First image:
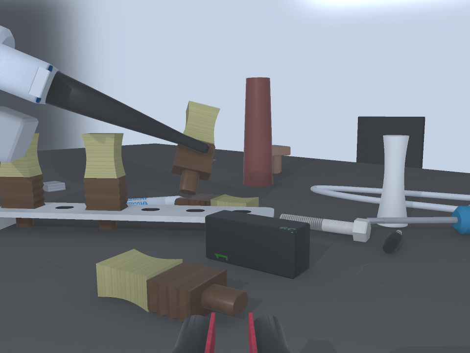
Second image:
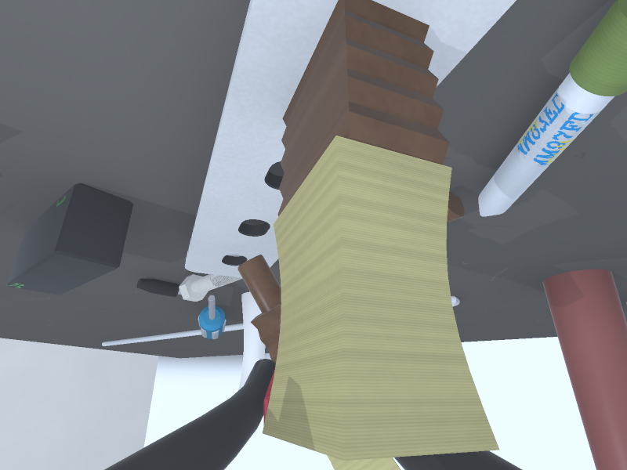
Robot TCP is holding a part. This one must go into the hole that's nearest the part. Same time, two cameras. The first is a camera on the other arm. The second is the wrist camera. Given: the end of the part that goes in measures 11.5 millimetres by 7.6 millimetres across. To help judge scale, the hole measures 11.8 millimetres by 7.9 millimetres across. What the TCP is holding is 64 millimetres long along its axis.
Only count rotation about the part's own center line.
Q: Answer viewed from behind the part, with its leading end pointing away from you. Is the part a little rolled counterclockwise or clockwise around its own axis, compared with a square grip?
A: clockwise
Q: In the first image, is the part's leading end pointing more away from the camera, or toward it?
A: toward
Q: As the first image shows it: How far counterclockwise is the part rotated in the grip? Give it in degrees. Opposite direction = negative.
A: +7
